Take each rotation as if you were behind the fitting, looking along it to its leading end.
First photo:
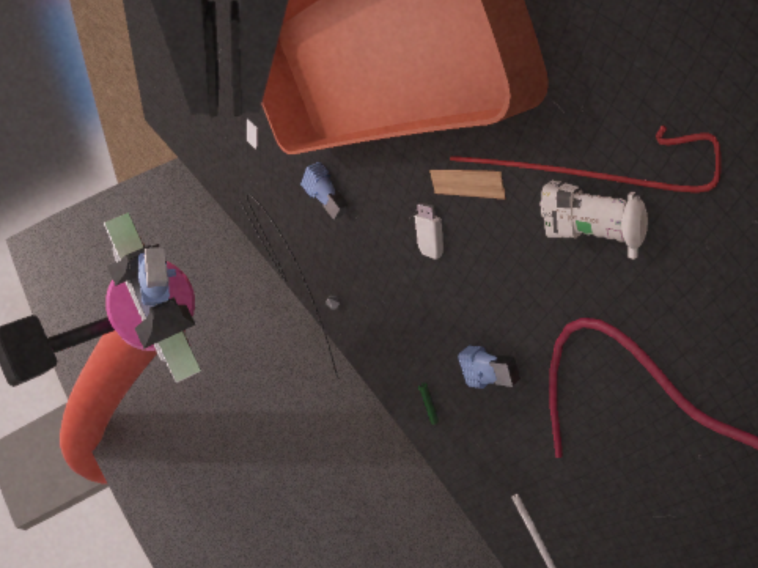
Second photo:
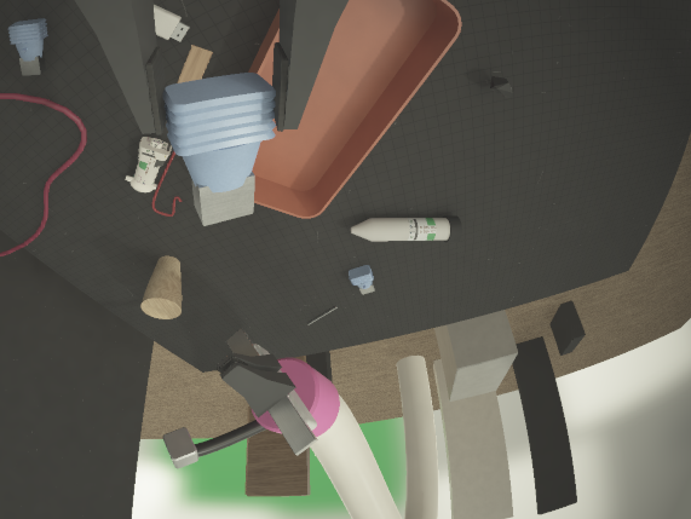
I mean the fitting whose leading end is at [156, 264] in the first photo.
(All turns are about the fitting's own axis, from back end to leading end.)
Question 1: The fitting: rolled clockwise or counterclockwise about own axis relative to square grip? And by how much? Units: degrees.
counterclockwise, 19 degrees

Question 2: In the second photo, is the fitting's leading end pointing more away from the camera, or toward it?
away
